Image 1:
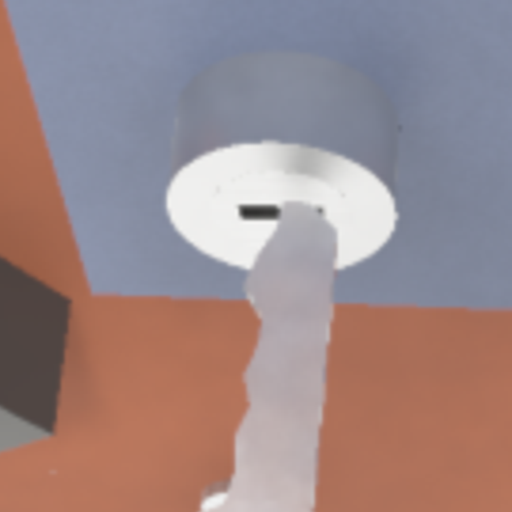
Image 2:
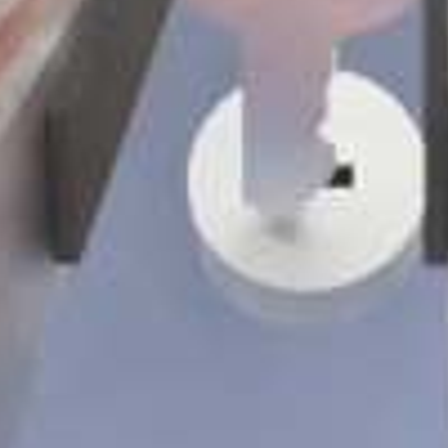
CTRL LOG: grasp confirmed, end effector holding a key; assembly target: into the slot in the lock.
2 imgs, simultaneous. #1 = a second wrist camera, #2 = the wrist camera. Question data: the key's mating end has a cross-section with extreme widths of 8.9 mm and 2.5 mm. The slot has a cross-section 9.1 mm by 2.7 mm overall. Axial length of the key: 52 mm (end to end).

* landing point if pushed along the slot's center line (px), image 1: [297, 189]
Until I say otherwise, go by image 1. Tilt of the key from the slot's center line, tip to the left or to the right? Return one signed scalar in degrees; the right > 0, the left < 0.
1.8
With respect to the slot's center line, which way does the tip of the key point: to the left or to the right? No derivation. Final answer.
right
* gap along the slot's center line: 2.2 mm
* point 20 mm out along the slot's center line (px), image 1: [269, 381]
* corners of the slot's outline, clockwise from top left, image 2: [263, 161], [354, 163], [353, 188], [261, 186]
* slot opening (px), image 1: [281, 212]
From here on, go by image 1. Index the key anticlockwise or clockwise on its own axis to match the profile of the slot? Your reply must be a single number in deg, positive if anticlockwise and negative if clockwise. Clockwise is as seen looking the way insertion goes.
-0.5
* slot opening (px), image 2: [308, 174]
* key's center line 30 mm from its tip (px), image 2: [294, 33]
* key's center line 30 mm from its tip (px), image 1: [268, 487]
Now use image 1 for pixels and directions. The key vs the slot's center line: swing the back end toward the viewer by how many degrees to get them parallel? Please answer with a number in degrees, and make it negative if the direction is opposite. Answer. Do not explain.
6.6
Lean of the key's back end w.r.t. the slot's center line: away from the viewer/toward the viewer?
away
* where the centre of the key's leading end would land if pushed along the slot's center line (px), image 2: [287, 215]
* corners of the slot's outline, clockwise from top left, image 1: [237, 203], [324, 207], [325, 221], [239, 218]
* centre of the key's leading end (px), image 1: [296, 207]
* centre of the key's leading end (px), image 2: [287, 206]
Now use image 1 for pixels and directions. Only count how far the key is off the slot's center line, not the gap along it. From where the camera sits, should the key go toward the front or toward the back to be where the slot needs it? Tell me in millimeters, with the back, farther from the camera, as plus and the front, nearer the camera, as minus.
+4.5 mm
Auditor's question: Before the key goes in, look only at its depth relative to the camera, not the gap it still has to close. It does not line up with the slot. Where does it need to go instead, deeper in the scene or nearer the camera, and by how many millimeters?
Deeper in the scene, 4.5 mm
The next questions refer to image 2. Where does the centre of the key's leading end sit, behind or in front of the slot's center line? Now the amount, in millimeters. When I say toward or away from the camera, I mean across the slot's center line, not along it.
in front, 4.2 mm
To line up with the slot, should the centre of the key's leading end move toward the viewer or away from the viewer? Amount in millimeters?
away, 4.2 mm
